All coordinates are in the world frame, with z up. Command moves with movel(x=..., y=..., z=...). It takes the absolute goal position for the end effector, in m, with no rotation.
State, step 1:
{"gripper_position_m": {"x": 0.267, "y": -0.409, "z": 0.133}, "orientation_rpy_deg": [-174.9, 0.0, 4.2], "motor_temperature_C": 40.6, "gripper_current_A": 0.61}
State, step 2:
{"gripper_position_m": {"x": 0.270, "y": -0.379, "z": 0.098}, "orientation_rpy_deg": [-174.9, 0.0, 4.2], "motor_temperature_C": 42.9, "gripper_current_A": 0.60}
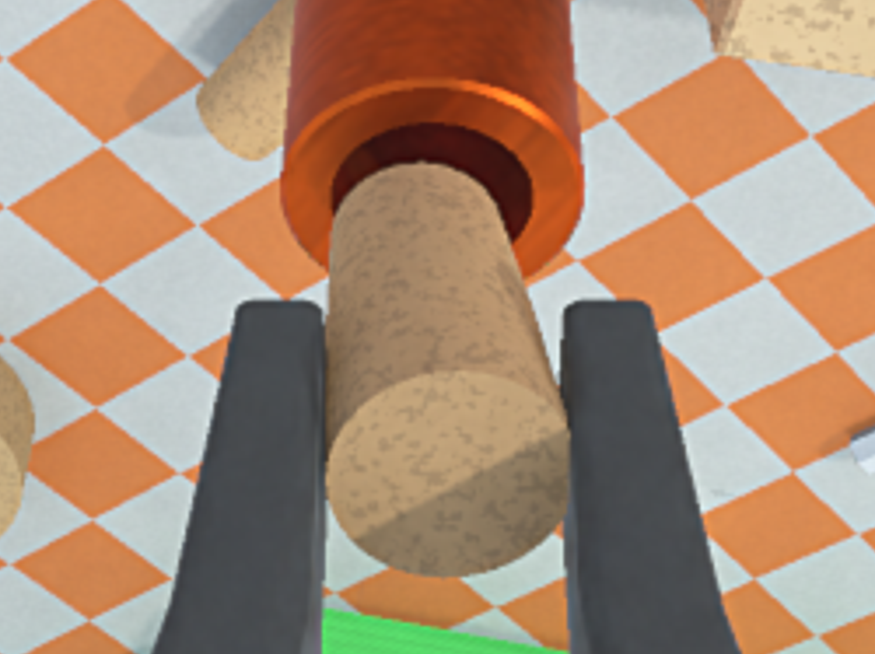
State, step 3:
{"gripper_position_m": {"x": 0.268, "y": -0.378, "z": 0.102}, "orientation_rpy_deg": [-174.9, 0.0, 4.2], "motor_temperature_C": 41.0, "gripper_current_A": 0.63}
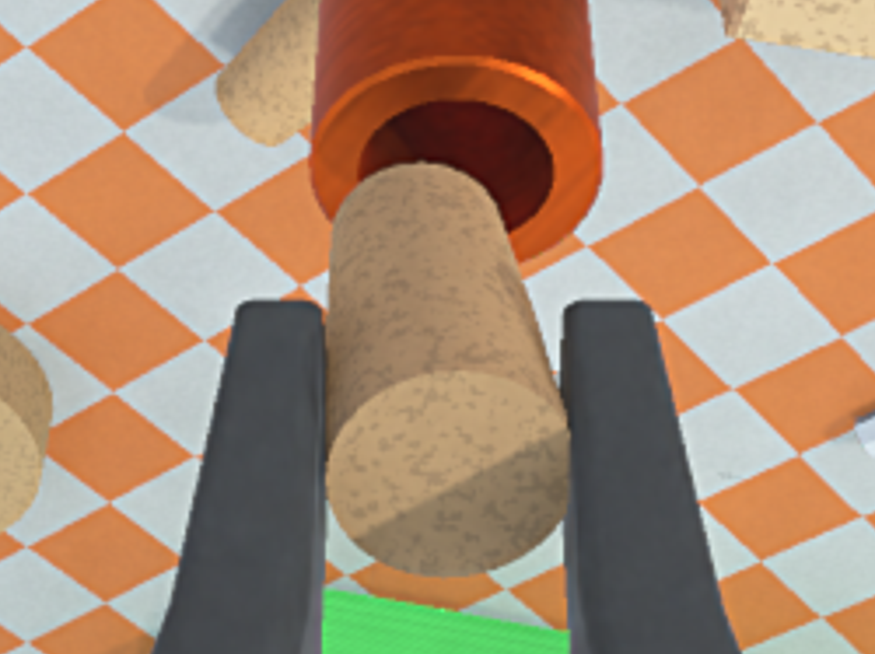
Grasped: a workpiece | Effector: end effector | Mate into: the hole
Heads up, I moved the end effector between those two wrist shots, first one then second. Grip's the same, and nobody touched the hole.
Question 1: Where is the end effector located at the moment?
{"x": 0.268, "y": -0.378, "z": 0.102}
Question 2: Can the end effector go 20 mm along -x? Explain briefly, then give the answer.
Now at {"x": 0.268, "y": -0.378, "z": 0.102}
Move by {"x": -0.020, "y": 0.000, "z": 0.000}
x: 0.268 - 0.020 = 0.248
y: -0.378 + 0.000 = -0.378
z: 0.102 + 0.000 = 0.102
So: movel(x=0.248, y=-0.378, z=0.102)
